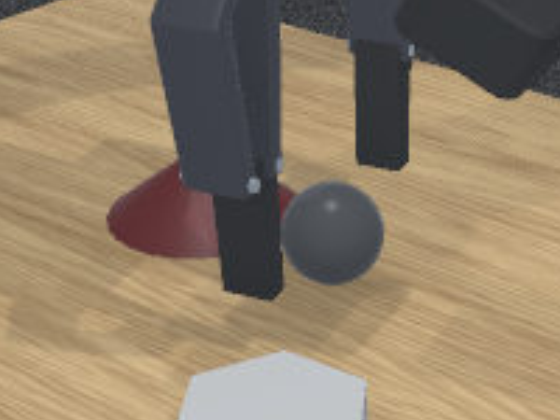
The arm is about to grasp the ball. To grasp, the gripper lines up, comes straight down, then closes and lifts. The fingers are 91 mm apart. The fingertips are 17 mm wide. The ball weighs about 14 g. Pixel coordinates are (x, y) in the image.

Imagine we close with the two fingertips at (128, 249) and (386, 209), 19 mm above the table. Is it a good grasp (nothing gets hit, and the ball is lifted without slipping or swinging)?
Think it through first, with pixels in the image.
Way in: clear.
The fingers overlap it by 16 mm from their tips.
Width at the pads: 34 mm
Once gripped, the pads press on it about 10° from head-on.
Weight: about 14 g
Center of mass: (332, 233), 7 mm horizontally from the middle of where it's gripped
The pads can hold that.
Answer: Yes
